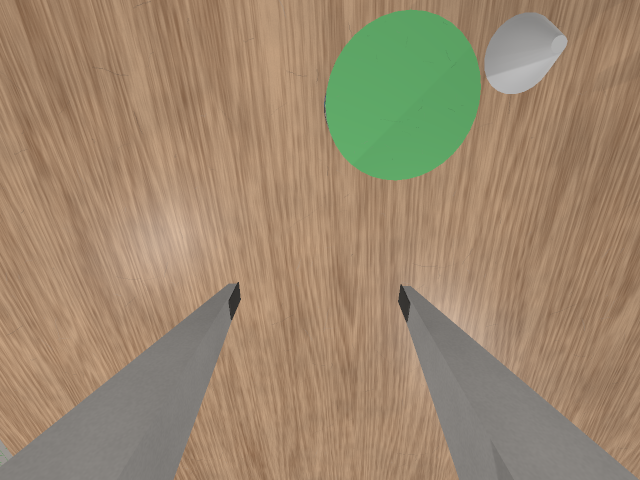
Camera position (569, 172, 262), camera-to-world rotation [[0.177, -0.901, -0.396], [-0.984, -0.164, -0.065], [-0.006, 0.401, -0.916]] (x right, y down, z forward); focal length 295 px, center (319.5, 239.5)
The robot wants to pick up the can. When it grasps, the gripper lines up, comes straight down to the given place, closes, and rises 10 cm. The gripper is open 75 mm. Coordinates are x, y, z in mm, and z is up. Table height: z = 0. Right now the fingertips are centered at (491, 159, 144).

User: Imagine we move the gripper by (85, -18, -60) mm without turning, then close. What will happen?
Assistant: It's held firmly, and lifts cleanly.

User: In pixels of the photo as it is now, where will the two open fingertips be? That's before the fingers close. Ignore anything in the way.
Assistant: (312, 105) and (449, 107)

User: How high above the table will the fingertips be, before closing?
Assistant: 85 mm

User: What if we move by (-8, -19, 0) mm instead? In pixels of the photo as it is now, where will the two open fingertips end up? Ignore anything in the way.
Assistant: (278, 309) and (432, 311)

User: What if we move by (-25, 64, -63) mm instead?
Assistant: (167, 255) and (276, 257)

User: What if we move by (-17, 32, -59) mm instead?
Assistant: (212, 256) and (324, 257)

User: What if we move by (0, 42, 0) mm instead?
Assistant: (149, 277) and (311, 279)
